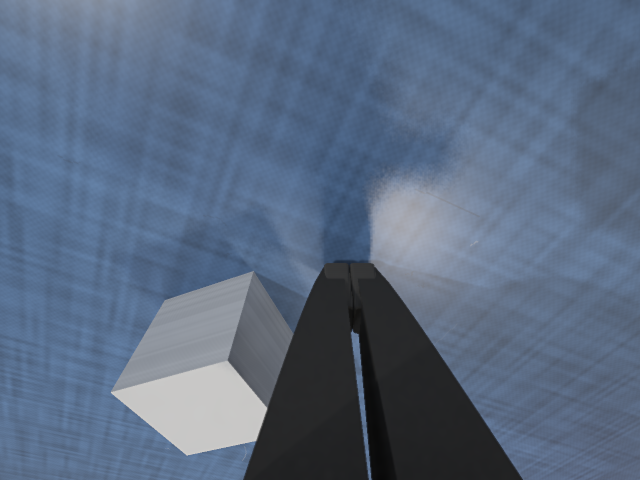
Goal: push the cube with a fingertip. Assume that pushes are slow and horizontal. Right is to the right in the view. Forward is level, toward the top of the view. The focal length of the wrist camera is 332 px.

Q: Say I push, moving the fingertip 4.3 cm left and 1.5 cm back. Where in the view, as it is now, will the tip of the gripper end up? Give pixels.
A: (244, 303)

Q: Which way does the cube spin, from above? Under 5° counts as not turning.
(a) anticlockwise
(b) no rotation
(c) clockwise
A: a
